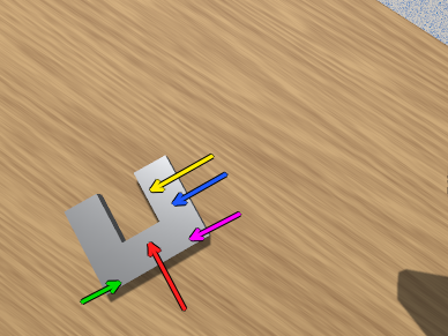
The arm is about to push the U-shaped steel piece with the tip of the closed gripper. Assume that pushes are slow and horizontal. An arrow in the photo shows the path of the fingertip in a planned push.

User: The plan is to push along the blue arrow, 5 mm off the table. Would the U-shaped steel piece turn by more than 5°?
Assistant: No.

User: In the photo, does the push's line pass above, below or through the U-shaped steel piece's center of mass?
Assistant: Through it

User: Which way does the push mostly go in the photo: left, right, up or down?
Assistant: left

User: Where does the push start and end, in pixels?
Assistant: From (225, 174) to (174, 203)
